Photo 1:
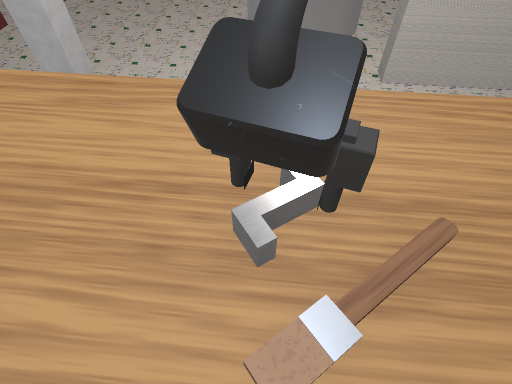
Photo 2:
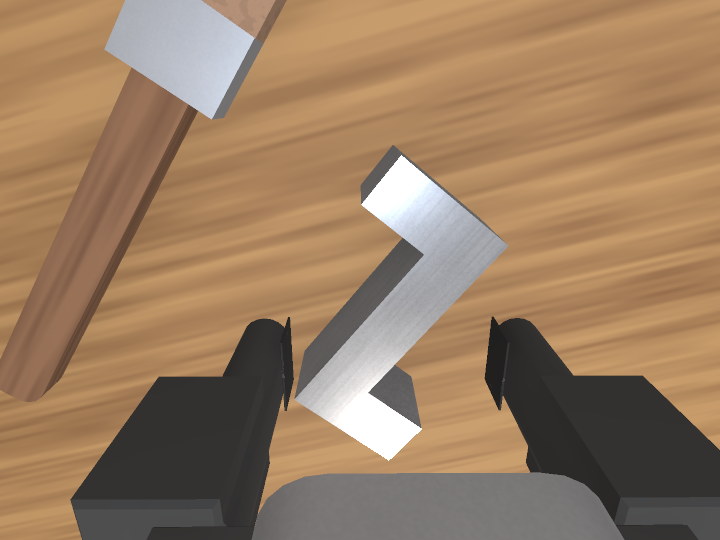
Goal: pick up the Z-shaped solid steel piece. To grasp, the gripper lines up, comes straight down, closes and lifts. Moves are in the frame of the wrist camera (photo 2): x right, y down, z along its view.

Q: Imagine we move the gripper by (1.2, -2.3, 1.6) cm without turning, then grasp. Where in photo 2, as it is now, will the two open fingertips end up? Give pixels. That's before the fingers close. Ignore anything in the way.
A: (332, 275) and (508, 274)

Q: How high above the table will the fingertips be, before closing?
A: 0.8 cm

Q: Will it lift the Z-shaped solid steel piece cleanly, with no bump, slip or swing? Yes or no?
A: Yes
